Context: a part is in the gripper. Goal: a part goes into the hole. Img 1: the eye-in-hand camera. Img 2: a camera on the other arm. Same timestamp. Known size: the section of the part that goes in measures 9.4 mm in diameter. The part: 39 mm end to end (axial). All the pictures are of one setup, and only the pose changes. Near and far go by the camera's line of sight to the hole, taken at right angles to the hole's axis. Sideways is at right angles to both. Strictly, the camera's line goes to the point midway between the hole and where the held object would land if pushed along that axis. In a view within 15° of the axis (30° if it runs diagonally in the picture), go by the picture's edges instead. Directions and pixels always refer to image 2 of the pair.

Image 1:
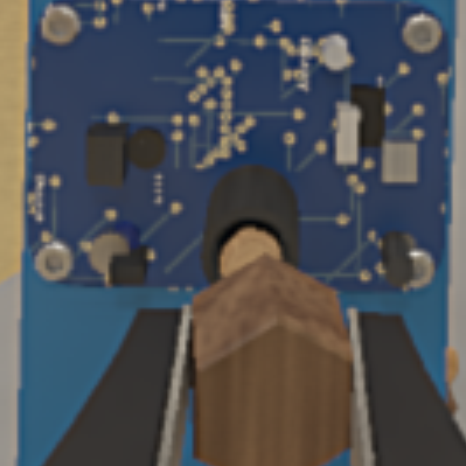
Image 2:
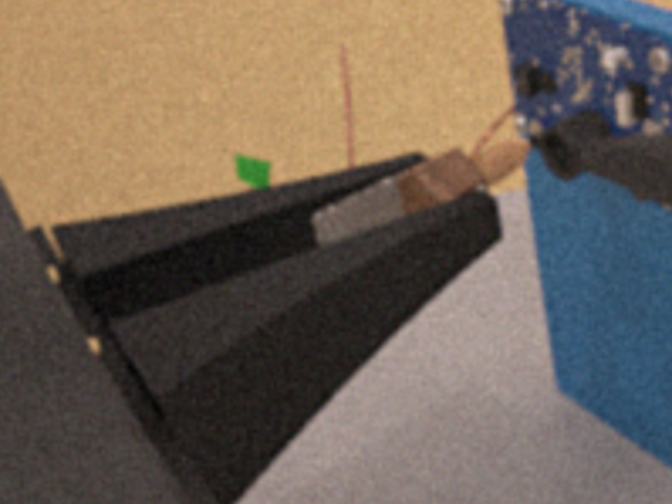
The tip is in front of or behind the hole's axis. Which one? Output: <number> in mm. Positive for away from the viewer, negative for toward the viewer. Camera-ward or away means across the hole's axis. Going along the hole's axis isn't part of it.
-4.6
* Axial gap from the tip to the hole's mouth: 10.6 mm

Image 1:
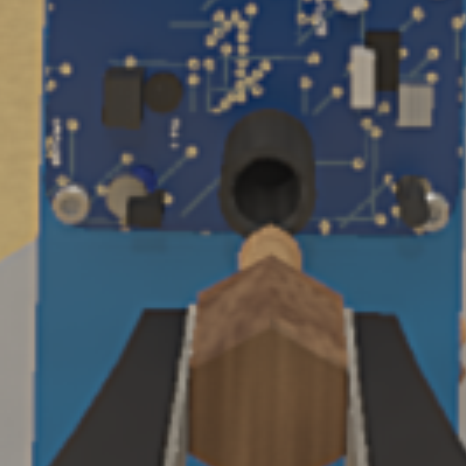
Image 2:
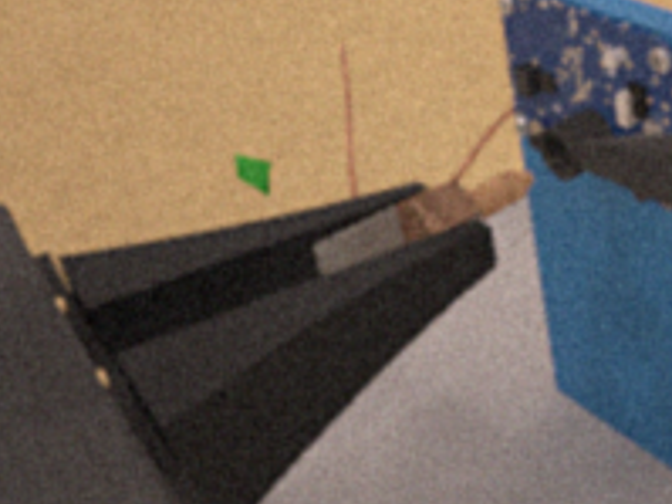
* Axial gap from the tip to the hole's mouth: 11.5 mm
